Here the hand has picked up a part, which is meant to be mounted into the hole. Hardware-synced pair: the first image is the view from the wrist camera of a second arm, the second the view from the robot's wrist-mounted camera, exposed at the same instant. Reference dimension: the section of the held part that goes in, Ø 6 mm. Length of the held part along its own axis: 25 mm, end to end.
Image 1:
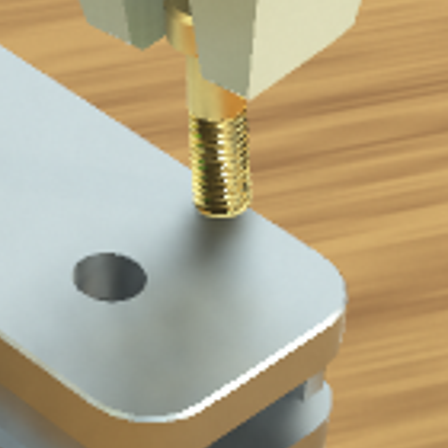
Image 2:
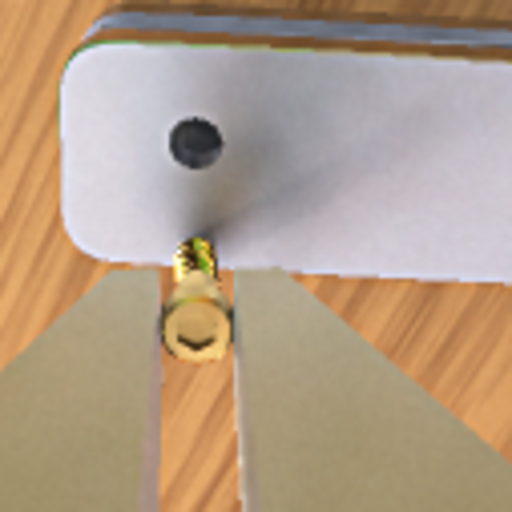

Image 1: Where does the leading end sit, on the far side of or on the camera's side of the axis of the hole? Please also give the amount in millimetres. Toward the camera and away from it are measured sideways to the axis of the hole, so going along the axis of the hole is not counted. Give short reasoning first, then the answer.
Image 1: leading end at (222, 201), hole at (109, 277)
Image 2: leading end at (196, 256), hole at (195, 143)
Let g be the gap along the axis, d the offset away from image 1's camera, and s the offset to the right in image 1
s ≈ 10.5 mm
In image 1 it looks 8.6 mm out along the axis: 0.76 g + 0.65 d - 0.02 s = 8.6
In image 2 it looks 4.6 mm across the axis (right is positive): 0.82 d - 0.57 s = 4.6
Solving: g = 0.6 mm, d = 12.9 mm
Answer: far side, 12.9 mm
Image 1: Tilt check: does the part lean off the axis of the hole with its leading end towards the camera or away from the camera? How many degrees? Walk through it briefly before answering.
If it were straight, the part would be seen about 51° from end-on
It's seen about 52° from end-on
Its back end leans 52 - 51 = 1° away from the camera, so its leading end points towards the camera
Answer: towards, 1°
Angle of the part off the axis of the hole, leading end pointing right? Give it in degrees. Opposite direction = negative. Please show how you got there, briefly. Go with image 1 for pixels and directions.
Leading end at (222, 201)
10 mm back along its center line: (218, 122)
If it were straight, that would be at (231, 123)
The difference has a component of 13.2 px left
At about 10.07 px/mm, that's 13.2 / 10.07 = 1.3 mm
Its back end leans asin(1.3 / 10) = 7° that way, so its leading end points right
Answer: +7
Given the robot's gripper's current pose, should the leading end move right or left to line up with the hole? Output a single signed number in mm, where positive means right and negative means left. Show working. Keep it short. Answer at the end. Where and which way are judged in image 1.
Leading end at (222, 201), hole at (109, 277)
Gap along the axis ≈ 0.5 mm
Pushed straight in, it lands at (221, 205)
Its miss has a component of 104.8 px right
Scale that way ≈ 9.98 px/mm
Offset = 104.8 / 9.98 = 10.5 mm
Answer: -10.5
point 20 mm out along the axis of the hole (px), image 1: (122, 115)
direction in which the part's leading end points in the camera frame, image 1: [0.08, 0.77, 0.63]
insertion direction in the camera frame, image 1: [-0.05, 0.76, 0.65]
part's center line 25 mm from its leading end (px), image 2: (197, 331)
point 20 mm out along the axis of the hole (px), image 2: (178, 202)
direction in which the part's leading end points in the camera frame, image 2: [-0.02, -0.29, 0.96]
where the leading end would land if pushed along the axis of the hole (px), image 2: (196, 255)
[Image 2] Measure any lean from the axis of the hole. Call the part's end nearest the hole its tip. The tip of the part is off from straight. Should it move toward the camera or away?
toward
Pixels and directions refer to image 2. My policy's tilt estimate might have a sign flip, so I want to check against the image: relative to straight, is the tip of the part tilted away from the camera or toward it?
The tip is tilted away from the camera.
